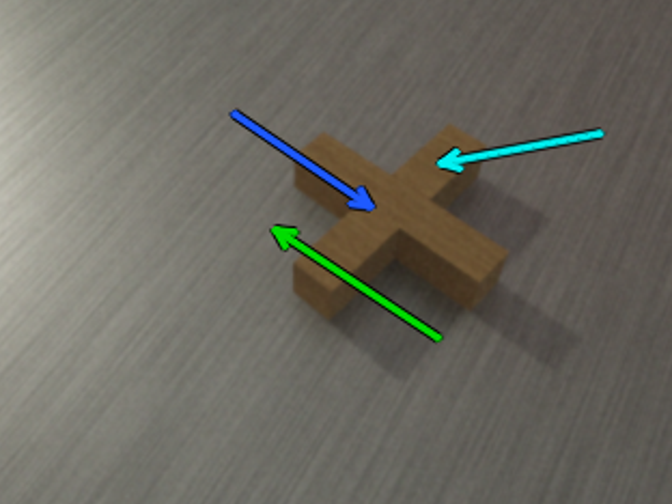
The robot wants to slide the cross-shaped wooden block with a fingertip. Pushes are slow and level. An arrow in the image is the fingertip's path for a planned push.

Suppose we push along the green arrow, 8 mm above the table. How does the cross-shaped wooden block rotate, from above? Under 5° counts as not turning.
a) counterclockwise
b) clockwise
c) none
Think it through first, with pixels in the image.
The push goes from [438, 338] to [275, 230].
In the image, it goes mostly left.
The center of mass is at [392, 216].
The push's line passes below the center of mass.
Pushing left, below the center of mass, turns it clockwise.
Answer: b
